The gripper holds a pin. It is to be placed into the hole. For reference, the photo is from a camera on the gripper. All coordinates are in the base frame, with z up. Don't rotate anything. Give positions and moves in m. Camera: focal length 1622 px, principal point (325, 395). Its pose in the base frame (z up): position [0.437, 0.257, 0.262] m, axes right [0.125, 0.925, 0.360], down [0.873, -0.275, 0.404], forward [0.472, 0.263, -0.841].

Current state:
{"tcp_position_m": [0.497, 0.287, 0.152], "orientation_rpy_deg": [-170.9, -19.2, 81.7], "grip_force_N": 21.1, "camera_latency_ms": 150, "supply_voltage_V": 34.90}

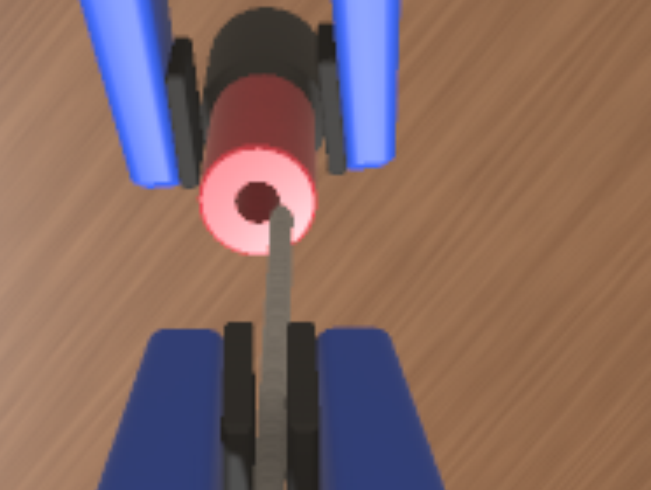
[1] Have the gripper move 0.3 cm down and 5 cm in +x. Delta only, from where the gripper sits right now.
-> [0.050, 0.000, -0.003]
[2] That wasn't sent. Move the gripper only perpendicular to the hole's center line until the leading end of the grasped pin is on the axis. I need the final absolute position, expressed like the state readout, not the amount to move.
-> [0.499, 0.284, 0.151]
